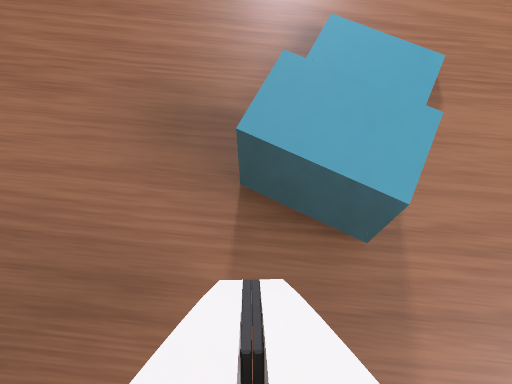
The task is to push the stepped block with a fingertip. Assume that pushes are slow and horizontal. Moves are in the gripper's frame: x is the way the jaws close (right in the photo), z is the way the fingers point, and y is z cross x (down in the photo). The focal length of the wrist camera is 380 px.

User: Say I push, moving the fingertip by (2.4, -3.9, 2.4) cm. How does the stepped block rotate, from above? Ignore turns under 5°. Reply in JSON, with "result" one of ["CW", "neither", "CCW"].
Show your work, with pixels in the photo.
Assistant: The push goes from (251, 306) to (320, 163).
In the photo, it goes mostly up.
The center of mass is at (338, 132). Projected to the push's height, it's at (344, 118).
The push's line passes through the center of mass.
Pushing up, through the center of mass, slides it with almost no turn.
Answer: {"result": "neither"}
